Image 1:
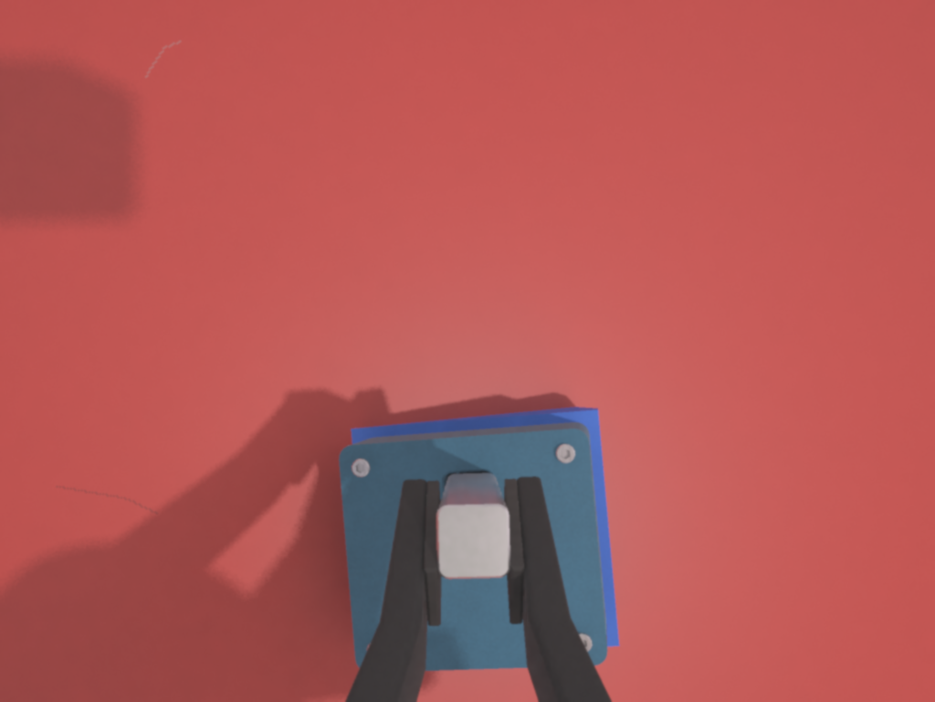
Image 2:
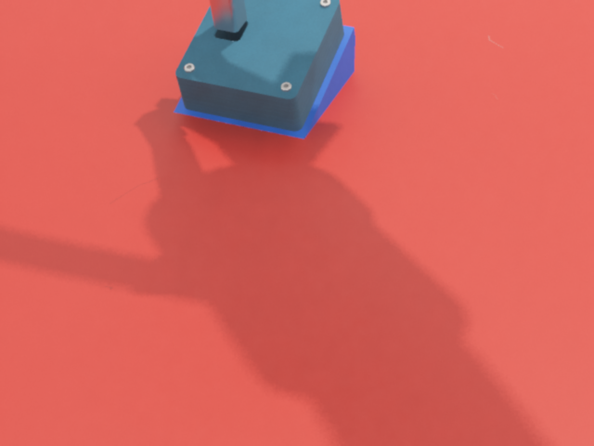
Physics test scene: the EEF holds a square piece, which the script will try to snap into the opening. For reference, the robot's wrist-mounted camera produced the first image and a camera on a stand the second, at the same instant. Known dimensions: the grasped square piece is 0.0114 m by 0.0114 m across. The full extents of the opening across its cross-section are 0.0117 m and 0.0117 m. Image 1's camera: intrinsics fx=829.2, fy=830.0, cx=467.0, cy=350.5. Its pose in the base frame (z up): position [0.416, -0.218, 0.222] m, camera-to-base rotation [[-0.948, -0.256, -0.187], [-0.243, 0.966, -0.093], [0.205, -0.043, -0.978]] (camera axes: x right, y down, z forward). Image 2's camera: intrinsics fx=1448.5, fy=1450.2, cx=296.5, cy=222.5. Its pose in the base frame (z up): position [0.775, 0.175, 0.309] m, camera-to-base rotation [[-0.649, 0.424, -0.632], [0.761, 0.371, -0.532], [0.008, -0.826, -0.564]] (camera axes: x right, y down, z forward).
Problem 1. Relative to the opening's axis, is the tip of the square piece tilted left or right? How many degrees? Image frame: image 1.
Left, 9°
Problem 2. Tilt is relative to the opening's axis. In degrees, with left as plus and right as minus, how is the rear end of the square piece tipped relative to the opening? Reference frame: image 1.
-9°
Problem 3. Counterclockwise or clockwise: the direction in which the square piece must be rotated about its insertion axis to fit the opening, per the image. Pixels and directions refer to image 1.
counterclockwise
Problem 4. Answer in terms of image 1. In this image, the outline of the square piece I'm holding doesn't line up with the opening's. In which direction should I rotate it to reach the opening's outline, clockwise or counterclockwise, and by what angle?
Counterclockwise, 3°.
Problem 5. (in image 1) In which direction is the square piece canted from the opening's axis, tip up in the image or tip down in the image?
Down
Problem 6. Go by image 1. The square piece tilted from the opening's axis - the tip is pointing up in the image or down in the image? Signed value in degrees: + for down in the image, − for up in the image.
3
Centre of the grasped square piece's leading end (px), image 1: (472, 498)
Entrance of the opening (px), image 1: (469, 497)
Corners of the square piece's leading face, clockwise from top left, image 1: (447, 473), (496, 472), (497, 522), (448, 523)
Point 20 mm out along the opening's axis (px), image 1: (455, 512)
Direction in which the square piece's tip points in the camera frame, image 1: [0.00, 0.07, 1.00]
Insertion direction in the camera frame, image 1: [0.15, 0.01, 0.99]
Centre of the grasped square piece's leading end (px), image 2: (230, 23)
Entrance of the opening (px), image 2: (230, 29)
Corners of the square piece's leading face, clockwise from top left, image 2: (224, 13), (248, 17), (237, 33), (212, 29)
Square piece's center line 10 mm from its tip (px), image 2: (227, 4)
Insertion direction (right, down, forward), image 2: [0.12, 0.59, 0.80]
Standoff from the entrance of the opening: 2 mm
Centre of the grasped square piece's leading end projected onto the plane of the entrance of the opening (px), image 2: (231, 27)
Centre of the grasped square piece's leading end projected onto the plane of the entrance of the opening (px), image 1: (473, 496)
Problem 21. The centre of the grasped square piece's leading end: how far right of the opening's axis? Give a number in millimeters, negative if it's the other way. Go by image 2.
0
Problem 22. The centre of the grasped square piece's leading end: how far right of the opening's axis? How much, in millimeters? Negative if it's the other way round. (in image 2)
0
